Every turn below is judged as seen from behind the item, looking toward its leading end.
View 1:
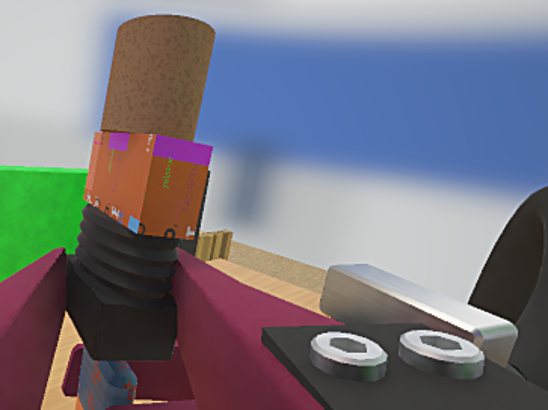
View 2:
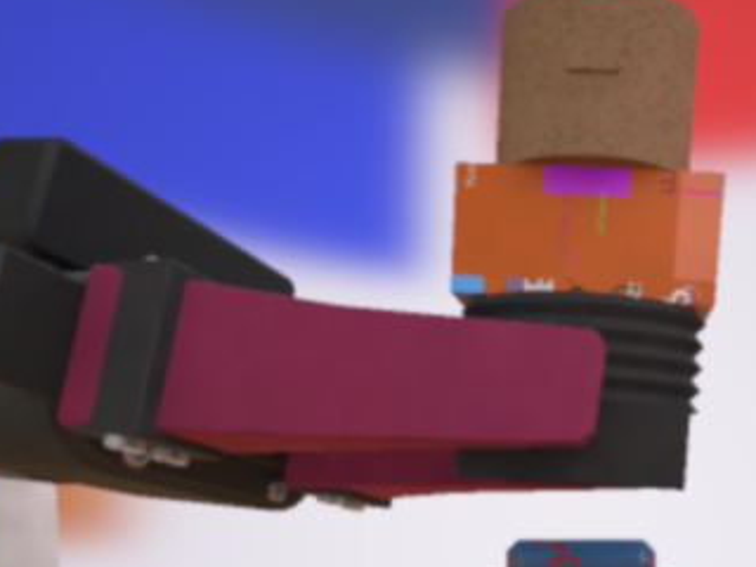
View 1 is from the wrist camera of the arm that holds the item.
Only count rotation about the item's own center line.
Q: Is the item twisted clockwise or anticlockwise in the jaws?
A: anticlockwise

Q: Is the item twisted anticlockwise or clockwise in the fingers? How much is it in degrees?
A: anticlockwise, 19.0 deg
